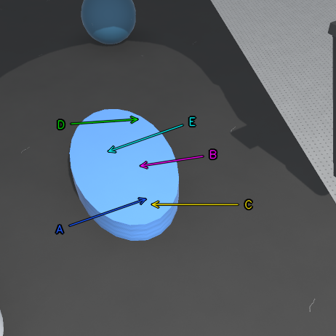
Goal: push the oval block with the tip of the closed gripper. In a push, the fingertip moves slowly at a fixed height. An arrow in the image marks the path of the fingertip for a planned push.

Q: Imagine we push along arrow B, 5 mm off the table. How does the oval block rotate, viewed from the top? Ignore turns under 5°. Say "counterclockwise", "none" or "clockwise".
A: none
